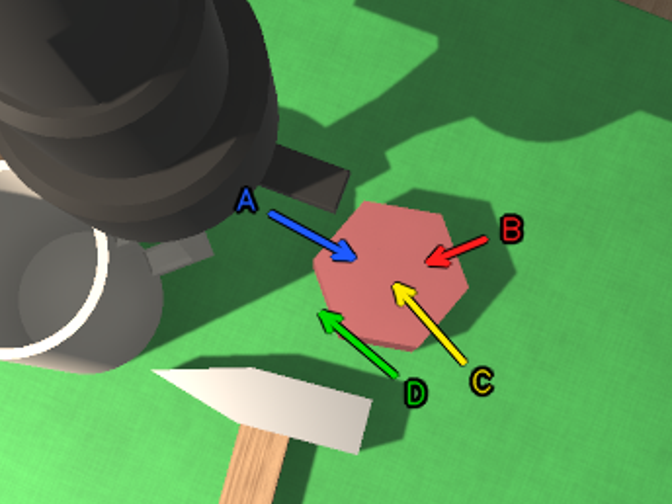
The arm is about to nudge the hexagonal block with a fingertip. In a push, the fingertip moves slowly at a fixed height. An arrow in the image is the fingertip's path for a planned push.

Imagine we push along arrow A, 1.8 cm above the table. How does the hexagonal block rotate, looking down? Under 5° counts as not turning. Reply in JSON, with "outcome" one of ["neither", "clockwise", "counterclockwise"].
{"outcome": "neither"}
